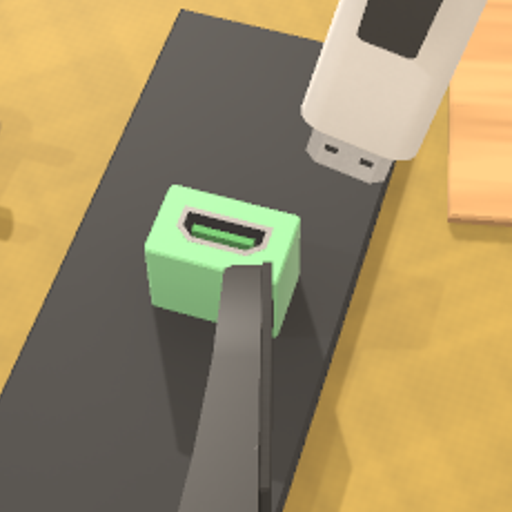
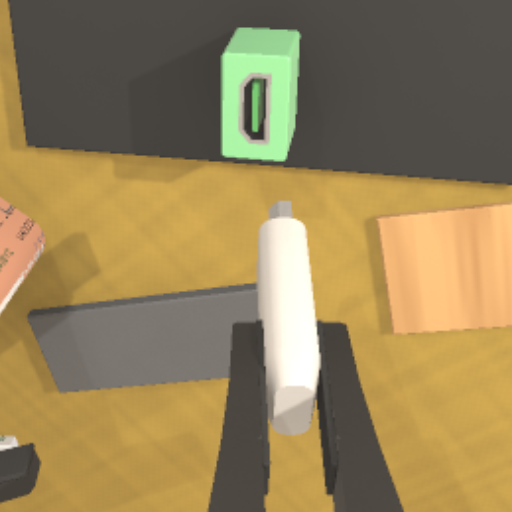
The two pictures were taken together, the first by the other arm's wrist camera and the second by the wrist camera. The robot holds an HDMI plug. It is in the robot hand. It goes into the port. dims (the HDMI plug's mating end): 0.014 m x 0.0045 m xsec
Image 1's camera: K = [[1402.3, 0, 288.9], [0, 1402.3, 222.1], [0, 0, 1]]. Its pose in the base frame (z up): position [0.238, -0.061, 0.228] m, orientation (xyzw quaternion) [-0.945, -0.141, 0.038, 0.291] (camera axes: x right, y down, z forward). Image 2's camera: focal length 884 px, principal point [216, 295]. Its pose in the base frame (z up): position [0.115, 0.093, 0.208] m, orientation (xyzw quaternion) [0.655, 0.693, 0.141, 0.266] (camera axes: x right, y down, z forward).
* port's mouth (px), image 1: [222, 232]
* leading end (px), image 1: [345, 164]
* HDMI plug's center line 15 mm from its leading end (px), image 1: [370, 101]
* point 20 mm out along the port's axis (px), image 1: [219, 164]
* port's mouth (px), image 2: [254, 109]
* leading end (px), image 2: [278, 225]
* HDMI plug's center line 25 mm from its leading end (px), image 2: [284, 307]
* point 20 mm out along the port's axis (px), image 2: [240, 145]
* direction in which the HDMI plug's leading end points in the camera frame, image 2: [0.00, -0.70, 0.71]
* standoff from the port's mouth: 17.0 mm
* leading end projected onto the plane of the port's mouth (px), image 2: [287, 190]
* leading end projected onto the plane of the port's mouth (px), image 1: [341, 222]

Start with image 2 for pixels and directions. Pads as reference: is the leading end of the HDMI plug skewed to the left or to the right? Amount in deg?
0 degrees

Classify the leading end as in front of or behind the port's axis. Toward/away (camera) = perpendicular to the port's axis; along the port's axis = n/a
behind

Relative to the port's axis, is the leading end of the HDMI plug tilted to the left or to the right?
left

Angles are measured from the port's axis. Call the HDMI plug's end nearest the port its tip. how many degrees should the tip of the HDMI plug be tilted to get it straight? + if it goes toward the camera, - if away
-8°

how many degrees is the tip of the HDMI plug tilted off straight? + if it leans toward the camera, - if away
+8°

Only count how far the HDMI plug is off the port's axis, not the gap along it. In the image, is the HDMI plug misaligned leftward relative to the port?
No

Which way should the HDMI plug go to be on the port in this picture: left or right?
left

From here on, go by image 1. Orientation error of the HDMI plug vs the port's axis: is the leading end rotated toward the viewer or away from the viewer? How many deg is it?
7 degrees toward

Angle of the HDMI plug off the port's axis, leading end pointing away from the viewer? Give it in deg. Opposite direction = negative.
-7
